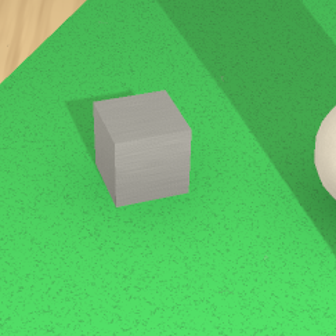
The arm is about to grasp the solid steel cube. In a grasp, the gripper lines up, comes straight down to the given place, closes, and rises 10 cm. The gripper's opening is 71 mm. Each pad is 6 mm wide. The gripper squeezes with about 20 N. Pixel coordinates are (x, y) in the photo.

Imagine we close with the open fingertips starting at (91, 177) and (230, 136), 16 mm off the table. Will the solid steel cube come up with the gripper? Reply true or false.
true
